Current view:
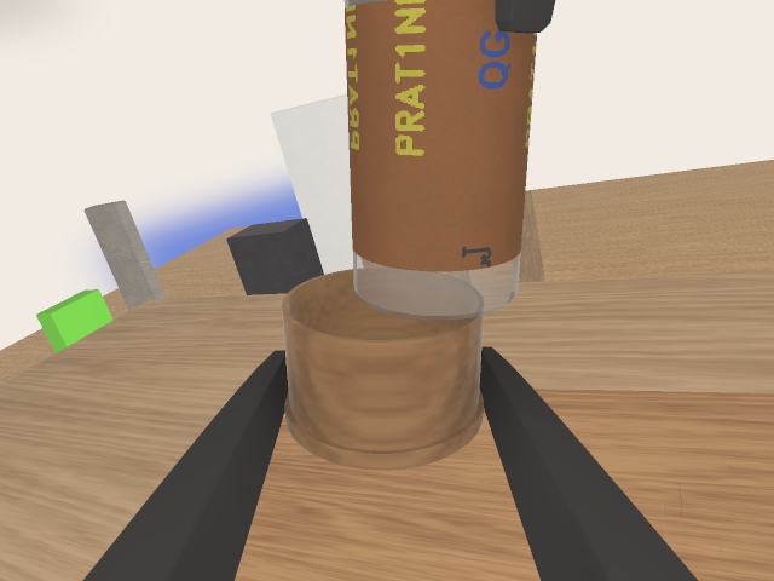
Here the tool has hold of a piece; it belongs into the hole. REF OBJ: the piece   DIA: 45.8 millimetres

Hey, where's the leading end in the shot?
[434, 290]

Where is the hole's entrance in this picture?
[382, 298]

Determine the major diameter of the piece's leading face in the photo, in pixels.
148 px

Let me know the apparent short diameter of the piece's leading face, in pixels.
53 px

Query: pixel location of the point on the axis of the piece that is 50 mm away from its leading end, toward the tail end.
[438, 105]

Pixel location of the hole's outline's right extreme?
[477, 298]

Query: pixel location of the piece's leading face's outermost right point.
[508, 290]

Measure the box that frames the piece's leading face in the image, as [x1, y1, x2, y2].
[361, 267, 509, 320]

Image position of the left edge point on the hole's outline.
[288, 298]

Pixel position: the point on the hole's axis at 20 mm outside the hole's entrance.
[381, 228]

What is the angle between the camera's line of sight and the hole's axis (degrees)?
68°

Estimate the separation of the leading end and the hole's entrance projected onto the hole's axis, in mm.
1 mm

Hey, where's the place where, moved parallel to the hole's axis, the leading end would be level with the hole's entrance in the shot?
[434, 293]

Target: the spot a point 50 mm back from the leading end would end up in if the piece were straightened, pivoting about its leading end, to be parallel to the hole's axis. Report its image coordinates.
[438, 105]

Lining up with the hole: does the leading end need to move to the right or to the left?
left

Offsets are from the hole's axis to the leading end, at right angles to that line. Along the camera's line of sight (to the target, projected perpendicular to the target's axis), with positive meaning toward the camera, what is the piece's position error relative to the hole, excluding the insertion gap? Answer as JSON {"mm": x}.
{"mm": -4}

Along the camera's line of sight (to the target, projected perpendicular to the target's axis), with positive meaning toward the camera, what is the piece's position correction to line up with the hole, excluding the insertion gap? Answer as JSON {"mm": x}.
{"mm": 4}
